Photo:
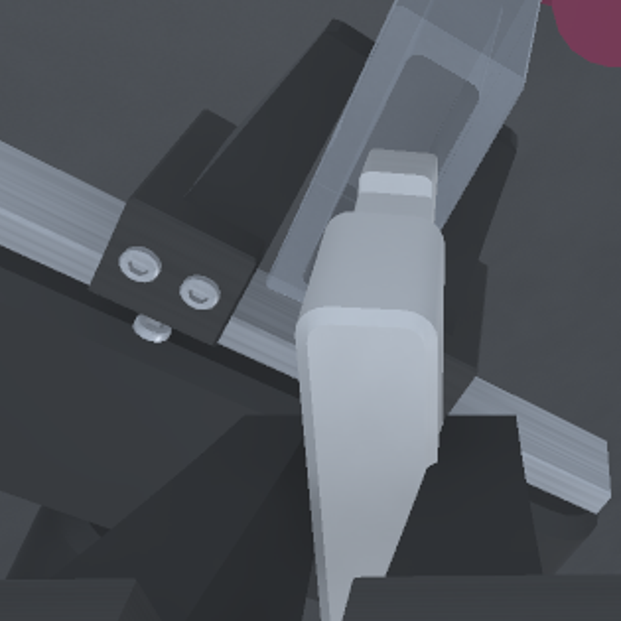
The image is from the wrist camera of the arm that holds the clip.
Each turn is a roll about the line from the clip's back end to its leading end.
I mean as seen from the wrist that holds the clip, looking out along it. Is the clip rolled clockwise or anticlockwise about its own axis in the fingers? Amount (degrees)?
clockwise, 7 degrees

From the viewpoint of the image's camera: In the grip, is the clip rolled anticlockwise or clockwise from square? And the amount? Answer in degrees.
clockwise, 7 degrees

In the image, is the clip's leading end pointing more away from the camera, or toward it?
away
